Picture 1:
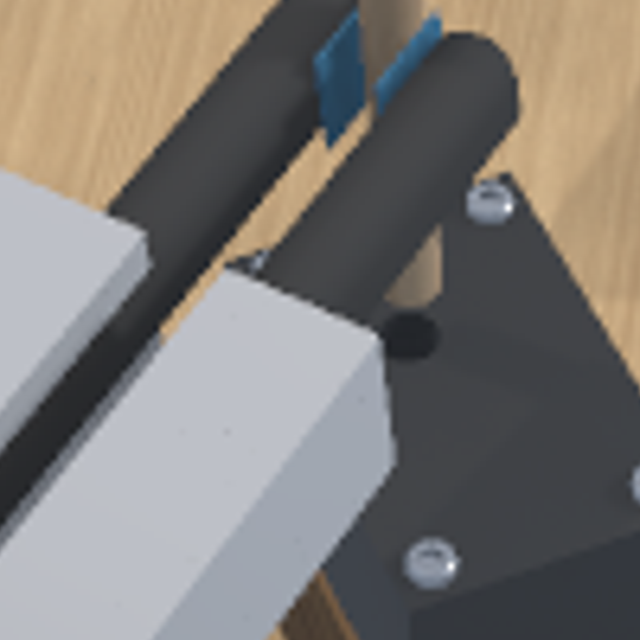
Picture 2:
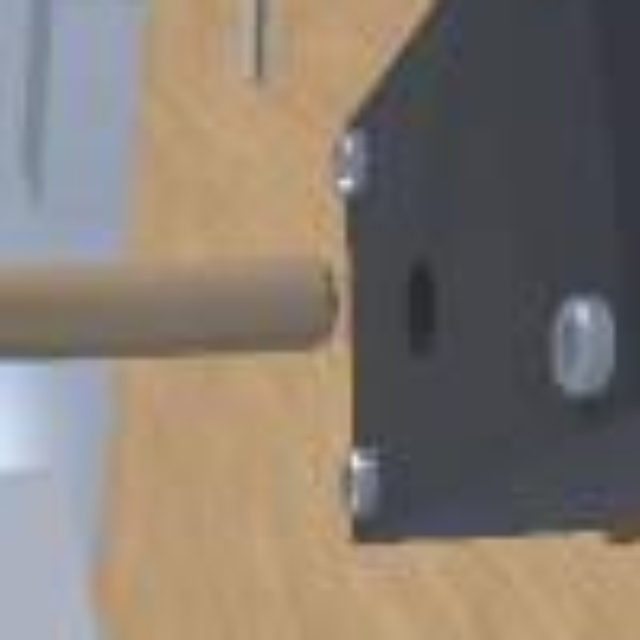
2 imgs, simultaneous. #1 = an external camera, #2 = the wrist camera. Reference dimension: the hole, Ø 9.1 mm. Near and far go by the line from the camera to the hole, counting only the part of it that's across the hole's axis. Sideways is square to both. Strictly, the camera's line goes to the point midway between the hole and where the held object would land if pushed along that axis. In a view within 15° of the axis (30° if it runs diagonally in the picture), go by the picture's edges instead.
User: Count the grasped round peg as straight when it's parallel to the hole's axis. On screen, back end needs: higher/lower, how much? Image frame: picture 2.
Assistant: Higher, 3°
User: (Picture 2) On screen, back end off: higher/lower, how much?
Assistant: Lower, 3°
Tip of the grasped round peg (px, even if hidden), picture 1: [411, 287]
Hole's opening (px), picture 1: [407, 337]
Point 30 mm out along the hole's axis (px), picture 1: [405, 183]
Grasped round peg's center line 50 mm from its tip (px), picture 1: [393, 40]
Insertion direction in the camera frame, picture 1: [-0.04, 0.79, 0.61]
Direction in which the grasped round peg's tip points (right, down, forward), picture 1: [-0.01, 0.75, 0.66]
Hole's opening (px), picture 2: [420, 310]
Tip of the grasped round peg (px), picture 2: [326, 302]
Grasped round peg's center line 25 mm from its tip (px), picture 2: [46, 312]
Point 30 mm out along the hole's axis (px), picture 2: [83, 309]
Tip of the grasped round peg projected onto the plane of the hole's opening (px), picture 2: [415, 301]
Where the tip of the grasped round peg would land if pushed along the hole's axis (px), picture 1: [412, 328]
